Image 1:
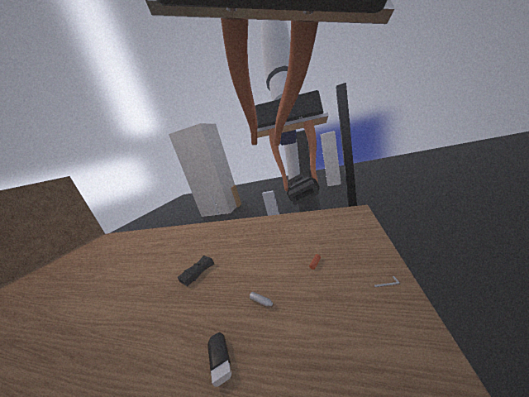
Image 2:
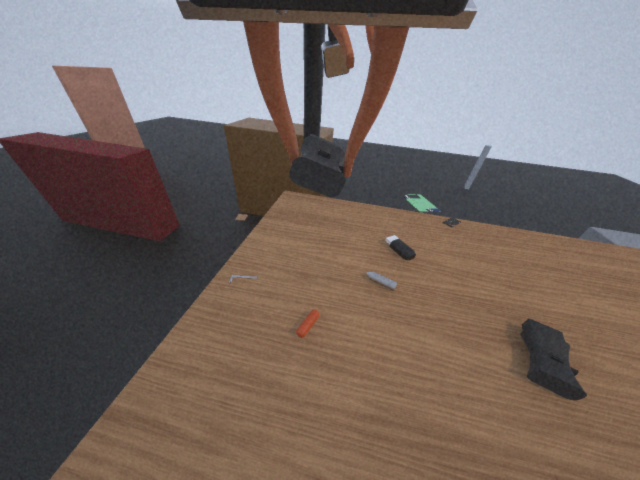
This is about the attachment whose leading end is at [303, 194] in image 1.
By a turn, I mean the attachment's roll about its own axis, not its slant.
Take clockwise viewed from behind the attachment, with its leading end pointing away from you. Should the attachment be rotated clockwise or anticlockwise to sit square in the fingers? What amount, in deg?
19.1° anticlockwise
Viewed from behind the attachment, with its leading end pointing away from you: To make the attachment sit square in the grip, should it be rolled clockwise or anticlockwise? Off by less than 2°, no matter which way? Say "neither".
Anticlockwise
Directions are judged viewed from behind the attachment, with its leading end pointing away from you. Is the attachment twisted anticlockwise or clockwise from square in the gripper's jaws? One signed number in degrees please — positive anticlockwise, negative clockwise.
-19.1
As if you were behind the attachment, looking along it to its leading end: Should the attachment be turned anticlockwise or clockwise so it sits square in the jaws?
Anticlockwise
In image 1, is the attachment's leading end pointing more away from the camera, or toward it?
Toward
